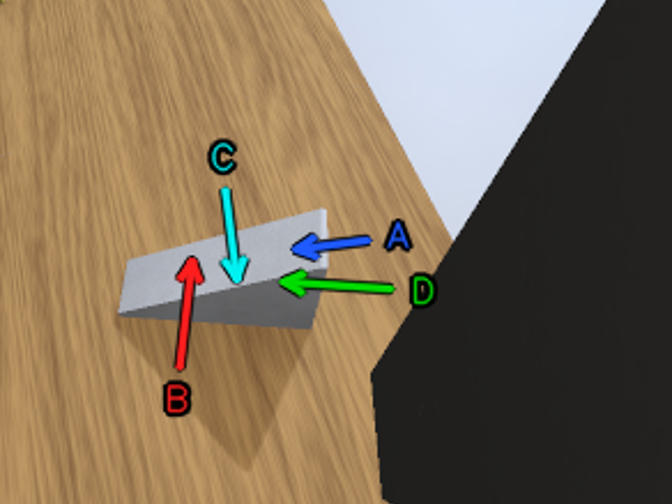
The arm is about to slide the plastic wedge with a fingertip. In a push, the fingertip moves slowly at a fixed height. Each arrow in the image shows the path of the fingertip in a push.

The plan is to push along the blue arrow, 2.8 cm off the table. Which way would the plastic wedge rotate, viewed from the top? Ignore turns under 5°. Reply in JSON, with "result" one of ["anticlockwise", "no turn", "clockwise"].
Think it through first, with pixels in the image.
The push goes from (367, 240) to (296, 249).
In the image, it goes mostly left.
The center of mass is at (246, 277). Projected to the push's height, it's at (247, 260).
The push's line passes through the center of mass.
Pushing left, through the center of mass, slides it with almost no turn.
Answer: {"result": "no turn"}
